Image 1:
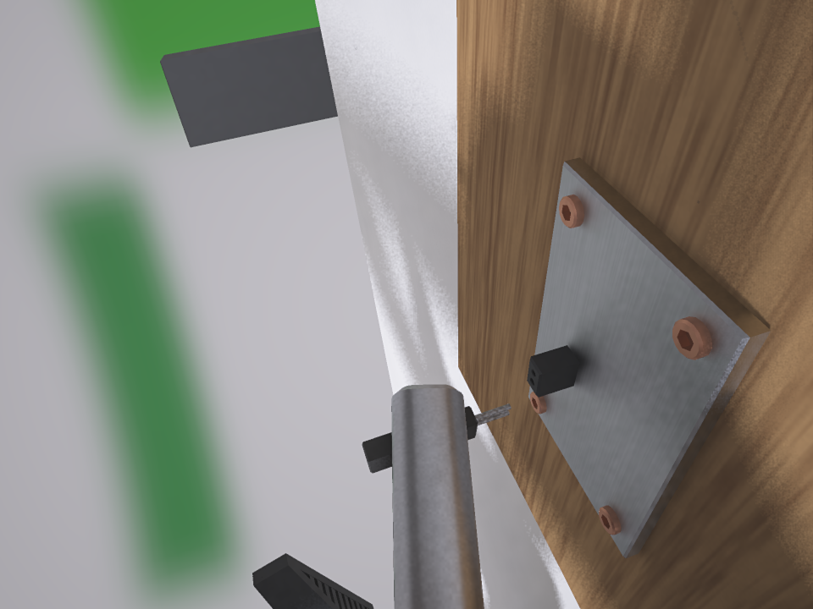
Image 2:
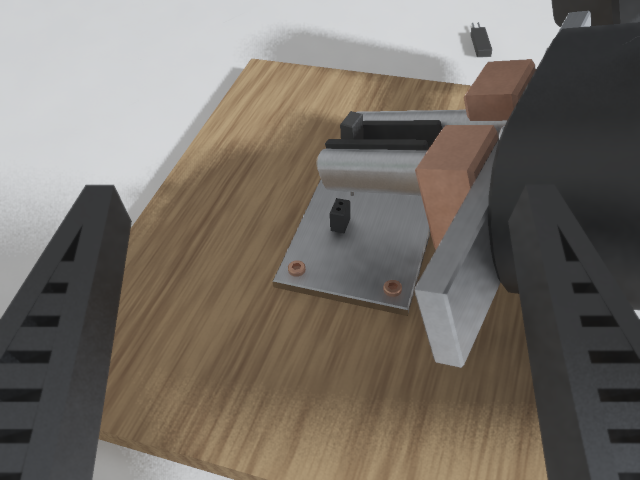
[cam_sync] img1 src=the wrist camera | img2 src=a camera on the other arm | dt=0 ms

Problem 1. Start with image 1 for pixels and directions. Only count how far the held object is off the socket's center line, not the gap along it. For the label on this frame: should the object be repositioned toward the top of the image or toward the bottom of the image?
Top
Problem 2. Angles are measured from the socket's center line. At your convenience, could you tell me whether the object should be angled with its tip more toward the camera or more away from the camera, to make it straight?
Away
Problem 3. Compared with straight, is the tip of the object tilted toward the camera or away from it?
The tip is tilted 2° toward the camera.
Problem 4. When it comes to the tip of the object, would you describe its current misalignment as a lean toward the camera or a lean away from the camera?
Toward
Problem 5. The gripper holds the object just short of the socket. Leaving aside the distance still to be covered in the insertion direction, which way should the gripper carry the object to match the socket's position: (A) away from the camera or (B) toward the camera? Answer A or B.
A
